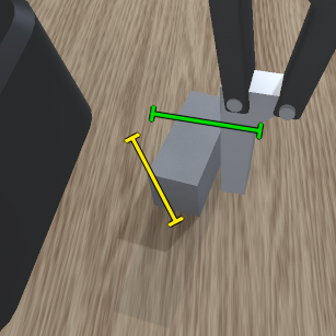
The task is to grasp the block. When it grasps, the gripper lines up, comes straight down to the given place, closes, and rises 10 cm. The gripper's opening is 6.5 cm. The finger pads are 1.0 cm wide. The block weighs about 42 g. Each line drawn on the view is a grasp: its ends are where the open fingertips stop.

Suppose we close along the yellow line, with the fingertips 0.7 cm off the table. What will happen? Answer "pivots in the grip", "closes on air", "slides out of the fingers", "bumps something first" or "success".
slides out of the fingers
